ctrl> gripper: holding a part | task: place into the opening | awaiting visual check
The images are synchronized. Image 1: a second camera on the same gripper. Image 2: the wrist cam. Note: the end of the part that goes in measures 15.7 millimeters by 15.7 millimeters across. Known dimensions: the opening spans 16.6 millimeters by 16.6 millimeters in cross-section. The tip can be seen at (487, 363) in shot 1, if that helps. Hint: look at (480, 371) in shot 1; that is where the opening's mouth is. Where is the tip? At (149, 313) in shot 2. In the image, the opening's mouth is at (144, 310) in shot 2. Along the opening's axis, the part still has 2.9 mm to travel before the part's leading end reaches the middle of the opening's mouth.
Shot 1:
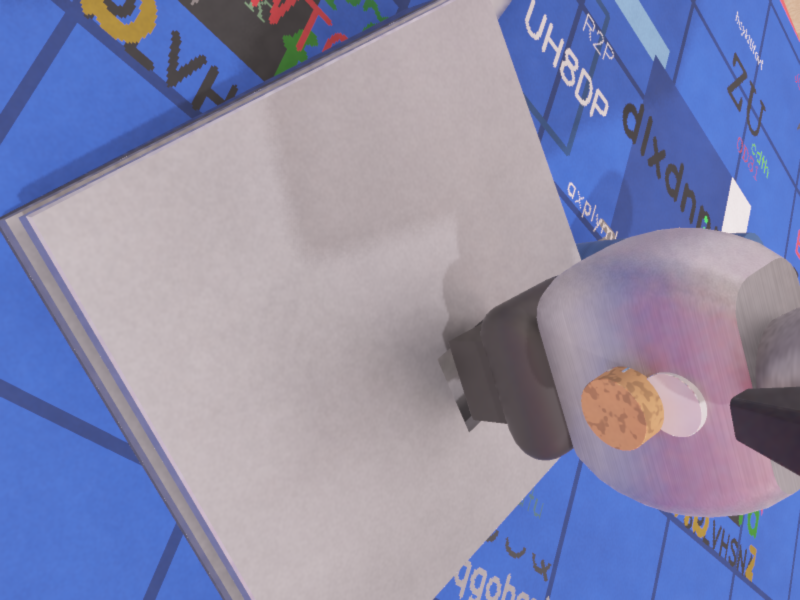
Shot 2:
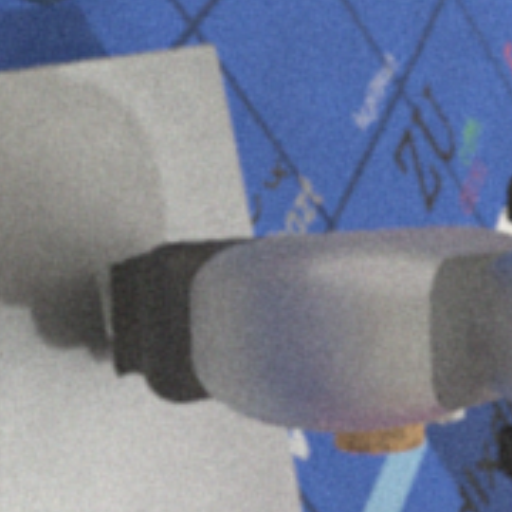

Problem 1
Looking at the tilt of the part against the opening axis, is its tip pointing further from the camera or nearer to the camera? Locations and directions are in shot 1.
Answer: Further
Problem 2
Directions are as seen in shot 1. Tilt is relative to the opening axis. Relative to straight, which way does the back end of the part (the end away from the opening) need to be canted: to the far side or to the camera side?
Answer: Far side
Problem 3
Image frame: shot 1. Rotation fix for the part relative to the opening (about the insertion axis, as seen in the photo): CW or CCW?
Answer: CCW
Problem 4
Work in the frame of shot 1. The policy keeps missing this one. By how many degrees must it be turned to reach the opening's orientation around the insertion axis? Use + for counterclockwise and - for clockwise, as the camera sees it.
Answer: 9.9°
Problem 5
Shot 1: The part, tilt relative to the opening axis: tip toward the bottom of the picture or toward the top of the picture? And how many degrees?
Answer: Down, 2.1°
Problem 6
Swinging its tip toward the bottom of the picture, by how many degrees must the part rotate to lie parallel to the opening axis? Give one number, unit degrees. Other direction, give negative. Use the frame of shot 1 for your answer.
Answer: -2.1
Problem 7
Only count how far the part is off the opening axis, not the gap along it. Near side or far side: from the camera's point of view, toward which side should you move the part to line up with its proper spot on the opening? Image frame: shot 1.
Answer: Far side
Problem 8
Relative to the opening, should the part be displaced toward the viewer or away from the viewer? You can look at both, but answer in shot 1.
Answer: Away from the viewer
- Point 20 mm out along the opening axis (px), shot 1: (564, 380)
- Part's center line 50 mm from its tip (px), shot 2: (439, 322)
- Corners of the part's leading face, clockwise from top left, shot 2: (108, 265), (183, 260), (187, 357), (113, 368)
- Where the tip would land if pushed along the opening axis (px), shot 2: (135, 313)
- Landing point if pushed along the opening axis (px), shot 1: (476, 362)
